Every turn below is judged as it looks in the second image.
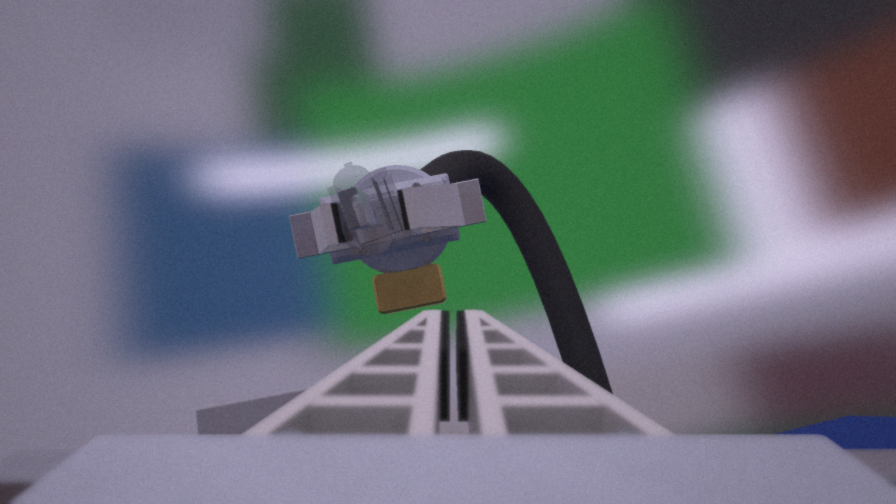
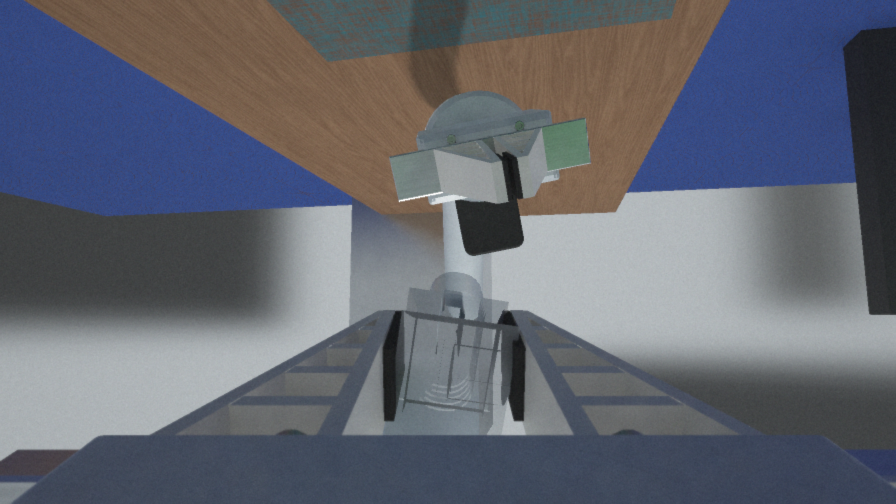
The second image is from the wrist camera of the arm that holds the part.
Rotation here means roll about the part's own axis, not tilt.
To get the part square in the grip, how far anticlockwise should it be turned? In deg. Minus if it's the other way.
8
